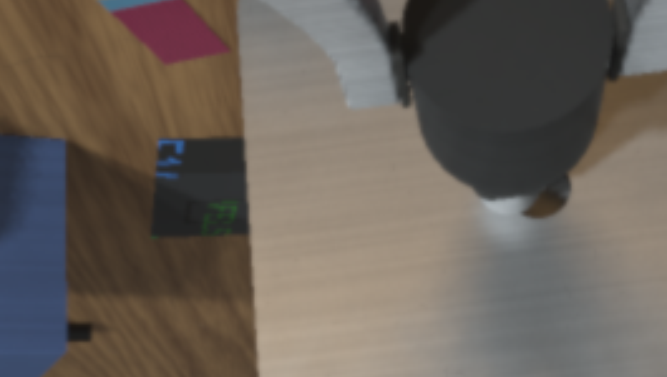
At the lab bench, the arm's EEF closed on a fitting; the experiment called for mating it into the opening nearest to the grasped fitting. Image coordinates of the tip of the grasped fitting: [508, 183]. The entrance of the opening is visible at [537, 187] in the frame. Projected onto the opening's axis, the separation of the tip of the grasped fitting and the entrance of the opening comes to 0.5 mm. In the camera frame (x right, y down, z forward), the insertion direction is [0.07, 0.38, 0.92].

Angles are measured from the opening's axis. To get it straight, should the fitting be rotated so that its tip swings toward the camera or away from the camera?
Toward the camera

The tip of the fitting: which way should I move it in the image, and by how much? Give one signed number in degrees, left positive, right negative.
-2°

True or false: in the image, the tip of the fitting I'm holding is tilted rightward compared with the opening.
False

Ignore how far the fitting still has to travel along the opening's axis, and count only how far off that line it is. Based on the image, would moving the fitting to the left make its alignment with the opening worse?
Yes

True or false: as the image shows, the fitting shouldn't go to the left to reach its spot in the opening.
True

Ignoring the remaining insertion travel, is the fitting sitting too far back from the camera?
Yes.

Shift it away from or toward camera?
Toward
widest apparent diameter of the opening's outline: 66 px
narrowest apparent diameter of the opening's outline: 62 px
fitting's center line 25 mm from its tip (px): [508, 137]
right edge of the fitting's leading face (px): [539, 181]
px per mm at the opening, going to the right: 6.4
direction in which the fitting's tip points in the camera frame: [0.03, 0.31, 0.95]
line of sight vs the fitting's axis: 15°
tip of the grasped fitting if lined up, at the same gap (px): [537, 185]
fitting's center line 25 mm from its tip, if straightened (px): [501, 124]
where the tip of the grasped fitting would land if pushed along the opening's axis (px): [508, 184]
